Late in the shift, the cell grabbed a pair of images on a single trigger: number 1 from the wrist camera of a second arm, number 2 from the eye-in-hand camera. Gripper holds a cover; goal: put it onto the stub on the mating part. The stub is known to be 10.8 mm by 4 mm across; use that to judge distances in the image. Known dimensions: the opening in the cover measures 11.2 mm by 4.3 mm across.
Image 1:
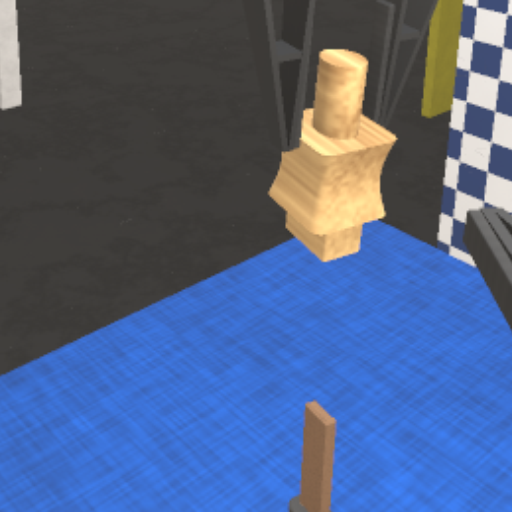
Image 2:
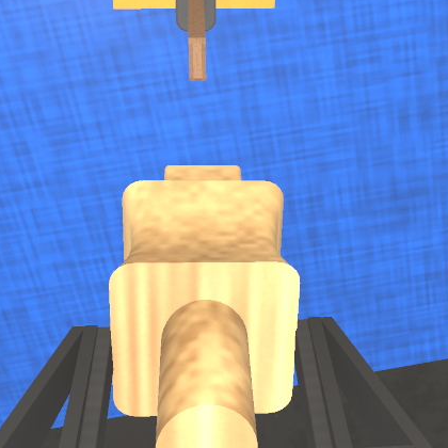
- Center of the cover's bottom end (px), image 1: (321, 239)
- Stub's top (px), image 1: (320, 410)
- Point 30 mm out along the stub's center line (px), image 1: (325, 328)
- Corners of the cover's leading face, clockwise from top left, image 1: (284, 227), (319, 217), (360, 251), (323, 263)
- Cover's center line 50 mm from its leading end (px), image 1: (340, 84)
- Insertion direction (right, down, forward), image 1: [-0.02, 0.95, 0.31]
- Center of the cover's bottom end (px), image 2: (202, 214)
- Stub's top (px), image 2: (197, 61)
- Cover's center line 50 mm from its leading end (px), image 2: (205, 407)
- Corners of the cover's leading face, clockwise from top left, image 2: (164, 164), (240, 164), (237, 262), (165, 262)
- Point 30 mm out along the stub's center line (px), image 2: (199, 119)
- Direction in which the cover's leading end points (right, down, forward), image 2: [-0.10, -0.42, 0.90]
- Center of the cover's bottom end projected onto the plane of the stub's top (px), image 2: (198, 78)
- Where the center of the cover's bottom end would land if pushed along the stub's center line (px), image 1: (311, 401)
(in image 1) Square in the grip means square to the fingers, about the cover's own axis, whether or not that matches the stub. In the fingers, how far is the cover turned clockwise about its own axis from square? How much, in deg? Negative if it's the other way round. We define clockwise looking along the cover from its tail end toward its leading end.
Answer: +1.6
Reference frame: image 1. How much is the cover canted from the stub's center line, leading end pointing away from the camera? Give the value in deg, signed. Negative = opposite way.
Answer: +3.1
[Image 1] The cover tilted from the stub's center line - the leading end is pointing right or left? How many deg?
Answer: Left, 3.1°
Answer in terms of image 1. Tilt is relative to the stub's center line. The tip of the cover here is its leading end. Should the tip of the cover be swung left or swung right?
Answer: It should be swung right.
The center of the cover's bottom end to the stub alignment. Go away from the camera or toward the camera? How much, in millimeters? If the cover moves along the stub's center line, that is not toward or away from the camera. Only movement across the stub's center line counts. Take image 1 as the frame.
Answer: Toward, 3.4 mm
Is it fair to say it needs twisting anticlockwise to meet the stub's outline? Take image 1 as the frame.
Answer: Yes
